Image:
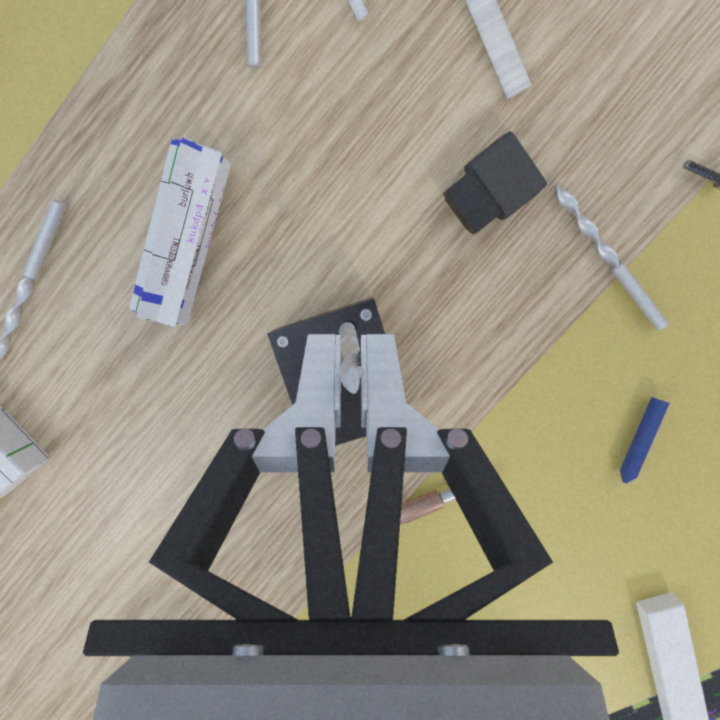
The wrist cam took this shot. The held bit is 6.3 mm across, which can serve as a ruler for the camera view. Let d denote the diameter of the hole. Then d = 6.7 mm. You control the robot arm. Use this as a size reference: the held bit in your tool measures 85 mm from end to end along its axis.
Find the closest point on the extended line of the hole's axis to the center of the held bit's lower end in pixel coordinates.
(349, 330)

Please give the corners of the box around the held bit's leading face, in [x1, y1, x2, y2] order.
[341, 323, 353, 335]

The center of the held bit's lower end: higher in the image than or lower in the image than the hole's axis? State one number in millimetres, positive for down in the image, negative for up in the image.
-0.4

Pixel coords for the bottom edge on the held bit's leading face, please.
(347, 335)

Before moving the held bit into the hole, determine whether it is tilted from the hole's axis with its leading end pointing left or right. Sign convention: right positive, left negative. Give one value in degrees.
-1

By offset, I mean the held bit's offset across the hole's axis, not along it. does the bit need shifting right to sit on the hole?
yes

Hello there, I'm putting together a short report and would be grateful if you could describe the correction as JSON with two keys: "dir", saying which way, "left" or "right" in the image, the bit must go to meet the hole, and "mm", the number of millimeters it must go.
{"dir": "right", "mm": 0.7}

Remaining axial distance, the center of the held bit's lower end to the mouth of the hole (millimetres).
Unclear from nearly end-on: probably 5 to 26 mm. A look from the side would settle it.

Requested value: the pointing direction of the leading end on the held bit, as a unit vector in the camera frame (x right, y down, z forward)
[-0.02, -0.21, 0.98]

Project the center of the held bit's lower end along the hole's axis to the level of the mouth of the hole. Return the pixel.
(347, 327)

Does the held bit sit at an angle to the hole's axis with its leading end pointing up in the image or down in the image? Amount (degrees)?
Up, 3 degrees

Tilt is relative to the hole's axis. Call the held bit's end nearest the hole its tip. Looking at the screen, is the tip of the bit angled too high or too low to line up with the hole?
Too high

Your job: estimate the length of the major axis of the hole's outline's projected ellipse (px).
15 px

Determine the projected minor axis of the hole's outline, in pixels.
15 px

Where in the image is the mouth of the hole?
(349, 328)

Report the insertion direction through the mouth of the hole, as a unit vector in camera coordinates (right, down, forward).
[0.00, -0.17, 0.99]

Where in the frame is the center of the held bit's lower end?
(347, 329)
